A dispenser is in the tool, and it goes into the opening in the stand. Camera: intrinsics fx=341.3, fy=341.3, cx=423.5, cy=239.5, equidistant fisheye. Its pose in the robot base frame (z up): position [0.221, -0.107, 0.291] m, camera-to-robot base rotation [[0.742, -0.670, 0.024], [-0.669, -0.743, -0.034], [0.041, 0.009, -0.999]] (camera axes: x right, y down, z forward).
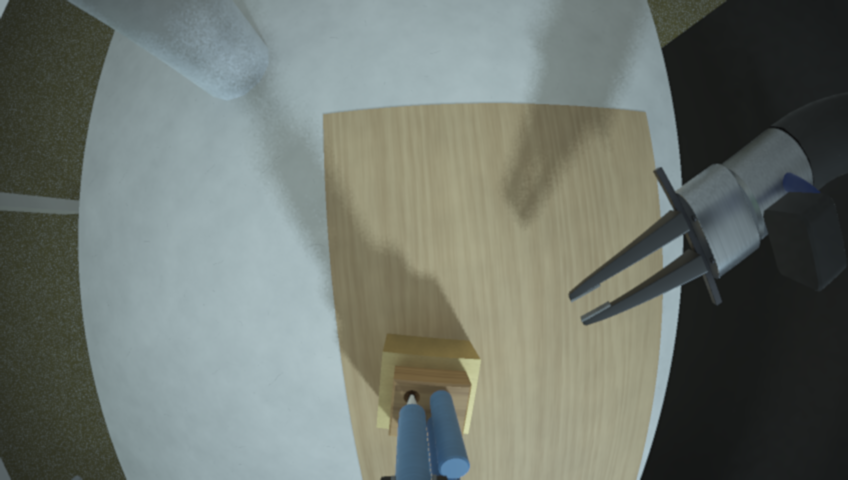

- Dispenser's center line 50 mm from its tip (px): (412, 436)
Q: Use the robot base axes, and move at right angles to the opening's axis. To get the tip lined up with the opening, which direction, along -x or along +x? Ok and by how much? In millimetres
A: -x, 2.2 mm
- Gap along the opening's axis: 4.5 mm
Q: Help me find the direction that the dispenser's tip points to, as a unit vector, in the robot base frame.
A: [0.00, 0.00, -1.00]
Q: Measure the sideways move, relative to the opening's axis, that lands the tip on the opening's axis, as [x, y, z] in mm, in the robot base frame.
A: [-2.2, -2.3, 0.0]
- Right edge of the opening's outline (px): (420, 397)
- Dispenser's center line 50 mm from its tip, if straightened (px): (412, 436)
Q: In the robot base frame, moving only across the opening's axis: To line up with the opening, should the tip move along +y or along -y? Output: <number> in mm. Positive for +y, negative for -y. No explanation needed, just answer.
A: -2.3
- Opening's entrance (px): (411, 397)
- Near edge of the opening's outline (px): (411, 390)
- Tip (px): (411, 396)
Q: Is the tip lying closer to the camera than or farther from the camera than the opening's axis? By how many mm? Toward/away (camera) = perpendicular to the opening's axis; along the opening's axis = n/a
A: Closer, 3.2 mm
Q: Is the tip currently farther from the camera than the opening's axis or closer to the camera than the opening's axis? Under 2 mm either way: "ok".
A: Closer
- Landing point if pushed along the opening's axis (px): (411, 393)
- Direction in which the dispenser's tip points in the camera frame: [-0.04, -0.01, 1.00]
